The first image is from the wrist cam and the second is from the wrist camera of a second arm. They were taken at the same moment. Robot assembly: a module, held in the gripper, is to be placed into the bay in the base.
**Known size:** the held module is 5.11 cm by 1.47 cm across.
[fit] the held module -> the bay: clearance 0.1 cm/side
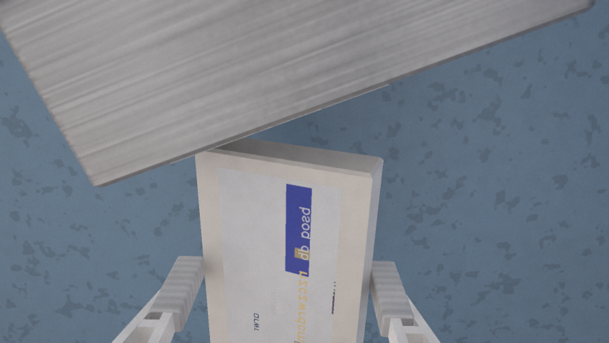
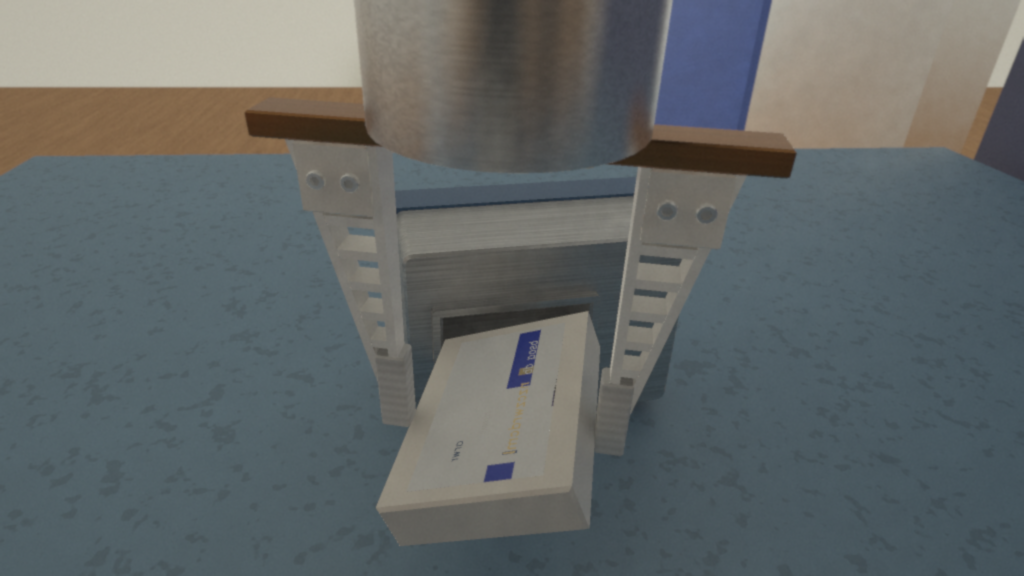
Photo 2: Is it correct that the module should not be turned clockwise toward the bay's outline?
No
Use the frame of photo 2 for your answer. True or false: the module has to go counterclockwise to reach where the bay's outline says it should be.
False.
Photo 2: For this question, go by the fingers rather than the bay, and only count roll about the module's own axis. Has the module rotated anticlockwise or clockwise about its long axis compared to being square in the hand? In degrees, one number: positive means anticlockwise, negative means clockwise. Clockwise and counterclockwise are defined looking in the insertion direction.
21
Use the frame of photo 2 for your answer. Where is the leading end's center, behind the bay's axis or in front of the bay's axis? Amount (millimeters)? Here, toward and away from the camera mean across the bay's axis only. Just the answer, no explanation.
2.8 mm in front
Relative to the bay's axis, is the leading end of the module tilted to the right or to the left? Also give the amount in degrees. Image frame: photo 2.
21° right
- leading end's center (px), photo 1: (287, 151)
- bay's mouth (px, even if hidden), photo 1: (279, 116)
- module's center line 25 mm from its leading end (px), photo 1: (286, 229)
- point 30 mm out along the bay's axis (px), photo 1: (315, 208)
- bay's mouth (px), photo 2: (517, 332)
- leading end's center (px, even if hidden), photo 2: (521, 341)
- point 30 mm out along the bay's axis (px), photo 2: (540, 384)
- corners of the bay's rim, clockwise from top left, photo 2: (443, 319), (590, 305), (586, 343), (444, 359)
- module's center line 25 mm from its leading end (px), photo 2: (510, 389)
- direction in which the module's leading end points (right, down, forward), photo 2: [0.16, -0.52, 0.84]
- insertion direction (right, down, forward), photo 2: [-0.22, -0.49, 0.84]
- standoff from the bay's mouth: 9.6 mm
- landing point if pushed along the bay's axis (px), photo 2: (515, 326)
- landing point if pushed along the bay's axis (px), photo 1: (274, 119)
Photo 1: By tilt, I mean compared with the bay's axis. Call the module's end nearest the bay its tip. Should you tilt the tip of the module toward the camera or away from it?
away
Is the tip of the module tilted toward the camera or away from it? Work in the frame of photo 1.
toward
